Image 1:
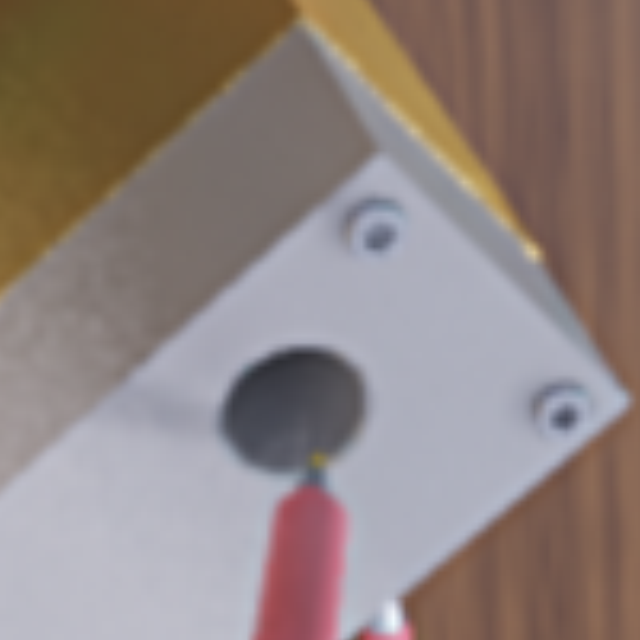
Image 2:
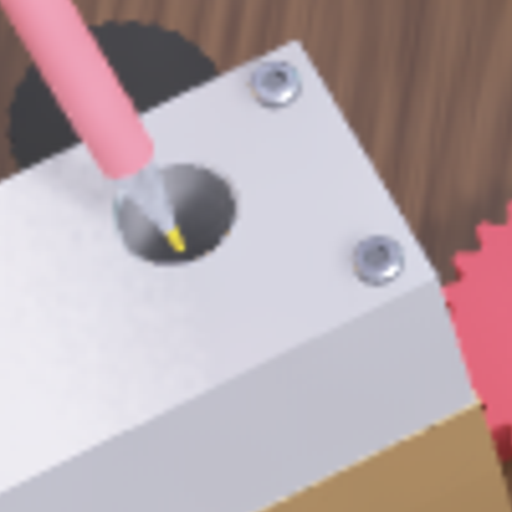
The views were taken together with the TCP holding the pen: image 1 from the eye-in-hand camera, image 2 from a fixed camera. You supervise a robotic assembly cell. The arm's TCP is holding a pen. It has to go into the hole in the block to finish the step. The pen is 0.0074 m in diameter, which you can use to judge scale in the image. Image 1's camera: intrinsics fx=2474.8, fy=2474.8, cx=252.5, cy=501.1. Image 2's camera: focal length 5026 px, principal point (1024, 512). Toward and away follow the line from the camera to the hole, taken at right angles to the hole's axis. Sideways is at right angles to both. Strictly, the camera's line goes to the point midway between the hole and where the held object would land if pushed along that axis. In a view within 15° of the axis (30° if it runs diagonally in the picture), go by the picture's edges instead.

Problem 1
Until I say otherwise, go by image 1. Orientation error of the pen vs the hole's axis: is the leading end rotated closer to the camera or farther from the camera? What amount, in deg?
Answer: 17° farther

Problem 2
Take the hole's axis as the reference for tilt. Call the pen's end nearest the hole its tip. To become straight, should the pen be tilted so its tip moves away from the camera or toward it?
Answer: It should be tilted so its tip moves toward the camera.

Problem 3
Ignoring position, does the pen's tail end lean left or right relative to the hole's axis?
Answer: left

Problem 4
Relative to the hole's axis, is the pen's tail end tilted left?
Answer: yes

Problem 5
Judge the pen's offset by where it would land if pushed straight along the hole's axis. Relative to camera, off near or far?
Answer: Far

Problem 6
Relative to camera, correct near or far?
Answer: Near

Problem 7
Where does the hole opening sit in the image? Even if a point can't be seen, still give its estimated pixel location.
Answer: (294, 414)

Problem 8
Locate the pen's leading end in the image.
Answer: (318, 458)

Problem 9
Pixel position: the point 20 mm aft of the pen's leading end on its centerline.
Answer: (307, 539)

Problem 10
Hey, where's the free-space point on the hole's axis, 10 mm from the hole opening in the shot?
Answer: (319, 468)

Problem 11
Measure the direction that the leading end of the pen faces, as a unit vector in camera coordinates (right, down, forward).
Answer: [0.08, -0.40, 0.92]

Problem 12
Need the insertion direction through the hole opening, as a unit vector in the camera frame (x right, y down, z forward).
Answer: [-0.22, -0.56, 0.80]

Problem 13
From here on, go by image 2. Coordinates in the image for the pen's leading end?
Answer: (181, 249)

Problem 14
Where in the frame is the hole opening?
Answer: (175, 211)

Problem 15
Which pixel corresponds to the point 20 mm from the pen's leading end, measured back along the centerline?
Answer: (114, 135)

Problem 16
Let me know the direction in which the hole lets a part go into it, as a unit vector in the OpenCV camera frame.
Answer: [0.06, 0.48, 0.87]

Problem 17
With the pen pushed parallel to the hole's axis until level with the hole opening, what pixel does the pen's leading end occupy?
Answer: (181, 250)

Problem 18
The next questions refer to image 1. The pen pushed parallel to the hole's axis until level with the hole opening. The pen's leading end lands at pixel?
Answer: (318, 456)

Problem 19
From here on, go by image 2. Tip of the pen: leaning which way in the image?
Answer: Right

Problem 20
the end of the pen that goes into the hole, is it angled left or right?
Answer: right

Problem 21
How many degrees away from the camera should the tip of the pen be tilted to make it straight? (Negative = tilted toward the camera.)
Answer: 19°
